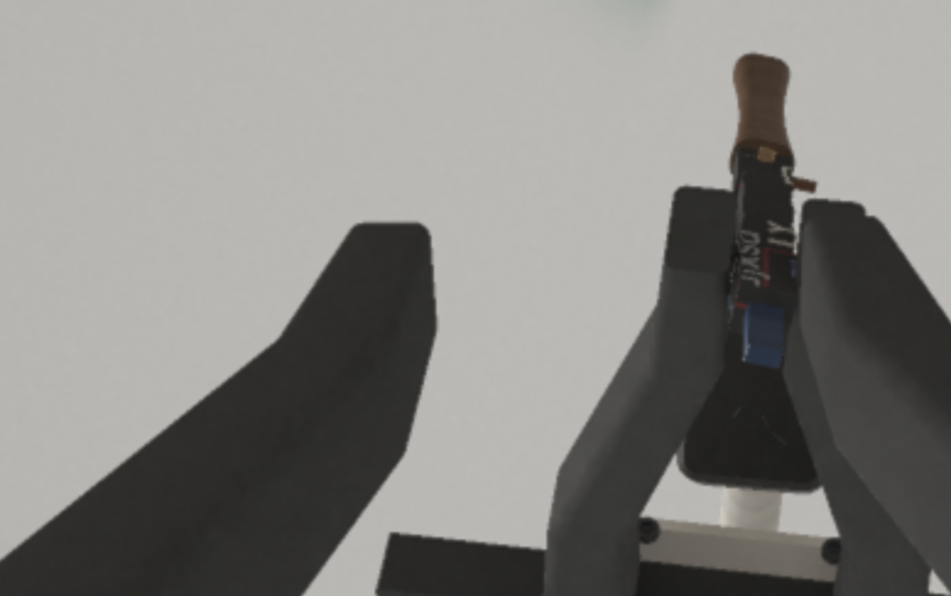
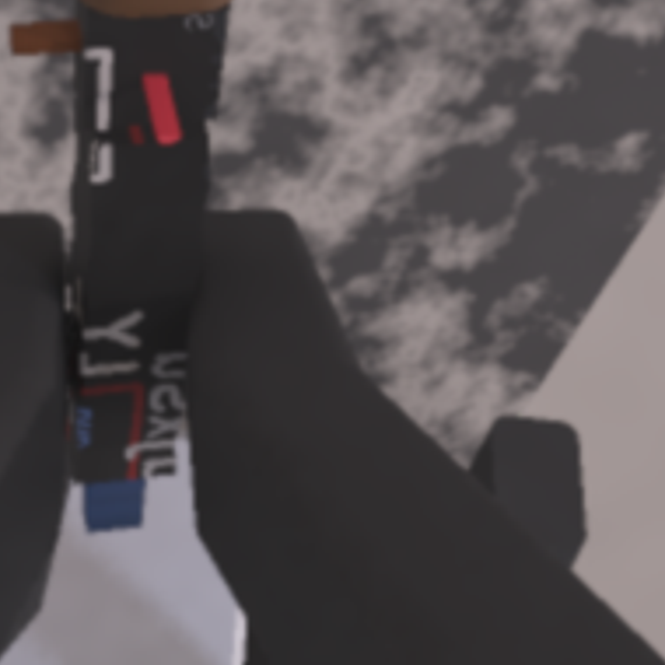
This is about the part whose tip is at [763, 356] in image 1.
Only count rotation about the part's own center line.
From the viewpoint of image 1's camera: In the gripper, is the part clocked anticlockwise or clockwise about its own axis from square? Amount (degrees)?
8 degrees clockwise

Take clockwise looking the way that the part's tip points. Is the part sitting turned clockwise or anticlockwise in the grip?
Anticlockwise

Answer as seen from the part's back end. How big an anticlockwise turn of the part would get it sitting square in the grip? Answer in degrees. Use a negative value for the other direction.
-8
